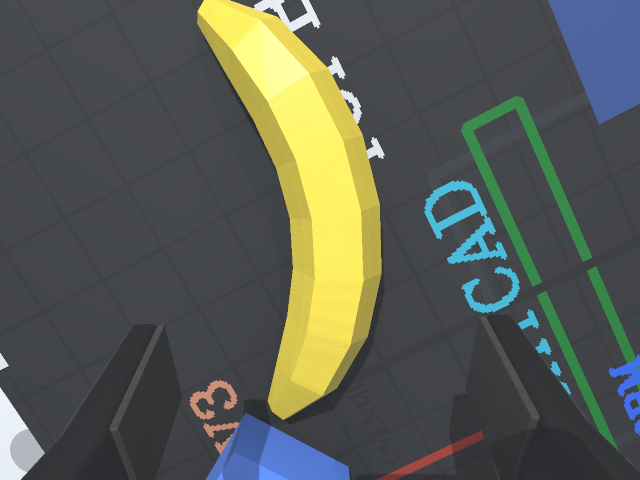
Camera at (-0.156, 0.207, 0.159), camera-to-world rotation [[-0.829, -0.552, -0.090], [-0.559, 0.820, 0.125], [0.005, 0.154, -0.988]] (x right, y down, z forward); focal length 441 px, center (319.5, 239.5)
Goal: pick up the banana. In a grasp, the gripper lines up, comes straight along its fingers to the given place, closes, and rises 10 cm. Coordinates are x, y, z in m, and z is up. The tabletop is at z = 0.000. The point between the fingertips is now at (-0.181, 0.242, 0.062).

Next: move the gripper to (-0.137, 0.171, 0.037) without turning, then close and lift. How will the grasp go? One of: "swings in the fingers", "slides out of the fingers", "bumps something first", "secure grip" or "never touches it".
never touches it

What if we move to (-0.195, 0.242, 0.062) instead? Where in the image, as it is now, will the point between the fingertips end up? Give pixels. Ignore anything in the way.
(372, 389)

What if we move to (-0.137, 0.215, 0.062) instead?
(221, 153)

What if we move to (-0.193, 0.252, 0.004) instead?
(333, 332)

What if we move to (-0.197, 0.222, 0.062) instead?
(429, 327)

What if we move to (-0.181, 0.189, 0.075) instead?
(479, 167)

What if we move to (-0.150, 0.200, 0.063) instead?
(312, 127)

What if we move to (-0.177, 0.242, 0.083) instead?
(306, 394)
